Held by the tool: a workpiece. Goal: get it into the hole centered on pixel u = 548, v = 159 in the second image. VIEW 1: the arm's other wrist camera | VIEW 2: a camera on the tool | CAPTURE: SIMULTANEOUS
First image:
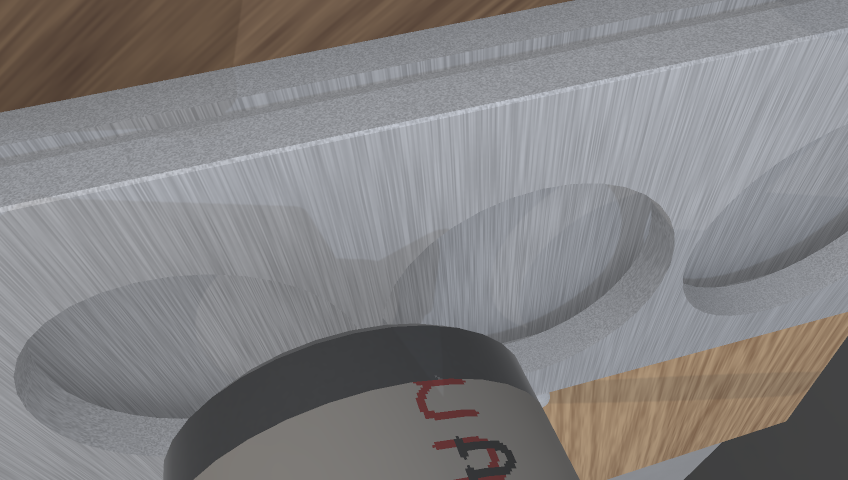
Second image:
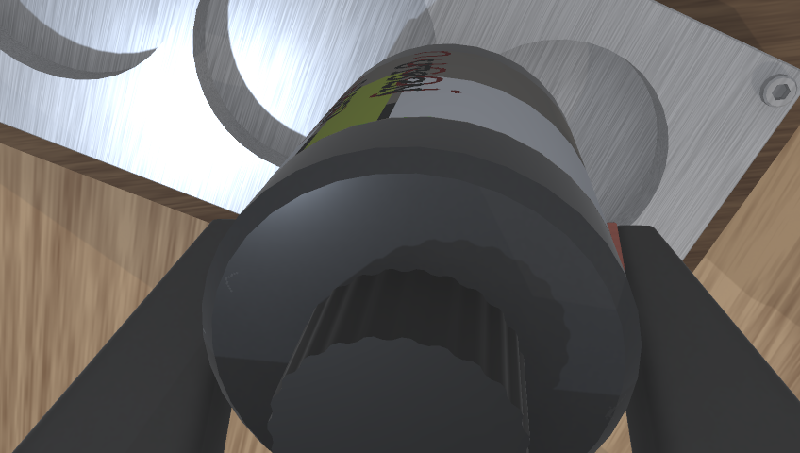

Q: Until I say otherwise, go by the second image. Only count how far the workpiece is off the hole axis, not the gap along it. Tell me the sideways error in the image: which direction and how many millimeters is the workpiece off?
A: Left, 21 mm
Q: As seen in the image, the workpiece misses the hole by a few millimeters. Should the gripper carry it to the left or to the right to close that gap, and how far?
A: To the right, 21 mm
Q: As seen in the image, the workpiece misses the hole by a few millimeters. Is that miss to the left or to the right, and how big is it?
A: To the left, 21 mm
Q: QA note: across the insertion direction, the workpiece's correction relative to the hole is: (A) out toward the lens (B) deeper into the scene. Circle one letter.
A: B
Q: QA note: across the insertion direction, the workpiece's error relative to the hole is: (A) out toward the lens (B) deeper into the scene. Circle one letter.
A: A
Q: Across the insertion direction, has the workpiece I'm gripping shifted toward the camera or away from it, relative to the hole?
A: It has shifted toward the camera.
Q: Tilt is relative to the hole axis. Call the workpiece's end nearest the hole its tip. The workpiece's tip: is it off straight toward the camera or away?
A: Away, by 1.6°.
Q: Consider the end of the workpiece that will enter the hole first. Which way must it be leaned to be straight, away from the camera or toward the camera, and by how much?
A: Toward the camera, 1.6°
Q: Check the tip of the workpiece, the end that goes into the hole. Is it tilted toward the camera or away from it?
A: Away from it
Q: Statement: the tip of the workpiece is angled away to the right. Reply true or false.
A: true
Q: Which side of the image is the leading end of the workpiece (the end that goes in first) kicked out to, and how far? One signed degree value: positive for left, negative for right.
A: -4.4°
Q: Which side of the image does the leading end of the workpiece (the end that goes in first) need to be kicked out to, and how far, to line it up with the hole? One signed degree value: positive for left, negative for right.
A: 4.4°
